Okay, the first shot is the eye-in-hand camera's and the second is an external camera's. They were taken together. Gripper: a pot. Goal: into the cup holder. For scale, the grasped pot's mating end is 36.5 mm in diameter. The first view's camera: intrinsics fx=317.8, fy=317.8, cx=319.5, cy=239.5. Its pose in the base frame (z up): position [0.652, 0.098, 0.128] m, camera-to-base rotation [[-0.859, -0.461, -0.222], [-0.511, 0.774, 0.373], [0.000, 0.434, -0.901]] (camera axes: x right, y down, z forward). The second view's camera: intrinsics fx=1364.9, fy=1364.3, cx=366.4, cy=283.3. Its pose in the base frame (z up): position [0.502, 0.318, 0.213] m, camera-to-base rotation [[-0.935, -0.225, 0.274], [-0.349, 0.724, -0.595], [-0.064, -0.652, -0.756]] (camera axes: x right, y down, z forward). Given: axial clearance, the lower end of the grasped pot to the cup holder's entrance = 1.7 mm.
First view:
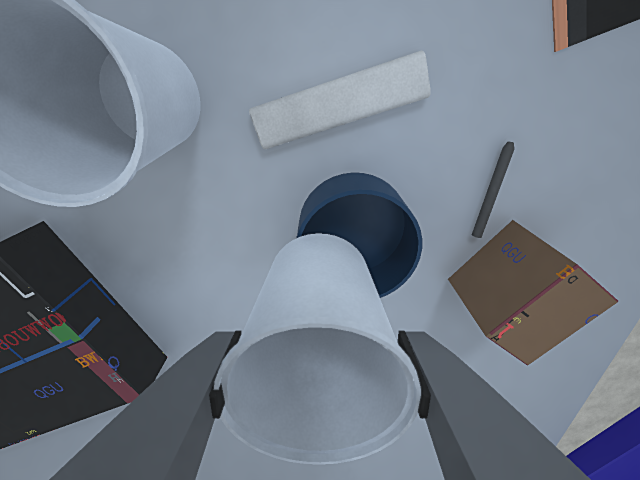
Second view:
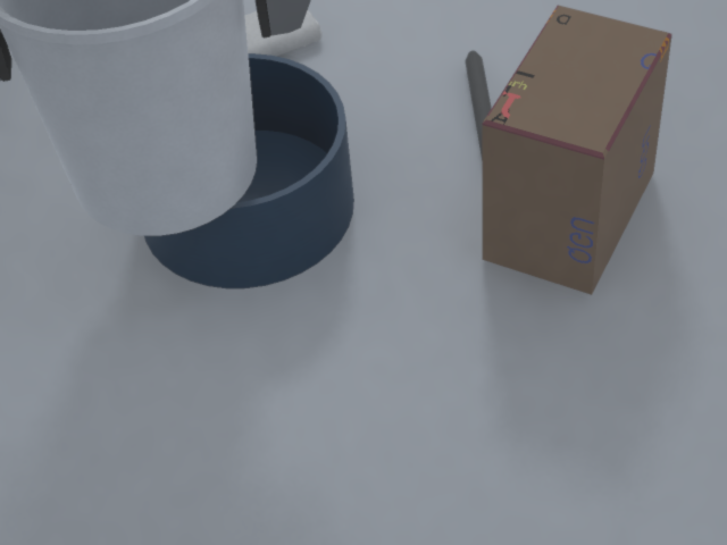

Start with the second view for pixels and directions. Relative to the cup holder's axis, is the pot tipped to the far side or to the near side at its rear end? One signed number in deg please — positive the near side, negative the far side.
0

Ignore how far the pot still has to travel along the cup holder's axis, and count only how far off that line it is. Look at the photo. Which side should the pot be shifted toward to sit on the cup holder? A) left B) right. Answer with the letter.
B

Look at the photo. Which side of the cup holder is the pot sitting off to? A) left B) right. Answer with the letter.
A

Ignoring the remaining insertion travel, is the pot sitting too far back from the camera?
No.

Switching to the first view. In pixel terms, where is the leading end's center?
(319, 277)

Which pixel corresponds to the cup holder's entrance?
(358, 250)

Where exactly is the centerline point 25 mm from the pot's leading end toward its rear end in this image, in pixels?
(318, 321)

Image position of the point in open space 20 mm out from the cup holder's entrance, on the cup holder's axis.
(365, 280)

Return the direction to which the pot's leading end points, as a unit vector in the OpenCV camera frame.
[0.01, -0.44, 0.90]

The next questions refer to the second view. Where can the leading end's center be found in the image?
(165, 167)

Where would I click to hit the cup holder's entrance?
(232, 127)

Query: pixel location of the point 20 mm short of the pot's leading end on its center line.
(145, 92)

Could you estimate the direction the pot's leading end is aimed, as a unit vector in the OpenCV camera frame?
[0.07, 0.65, 0.76]

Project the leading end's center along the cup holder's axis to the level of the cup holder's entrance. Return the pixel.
(166, 173)

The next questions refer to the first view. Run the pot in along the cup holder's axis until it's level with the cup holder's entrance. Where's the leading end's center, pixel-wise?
(319, 275)

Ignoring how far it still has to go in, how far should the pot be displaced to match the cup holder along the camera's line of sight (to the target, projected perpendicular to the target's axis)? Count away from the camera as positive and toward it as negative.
-9 mm
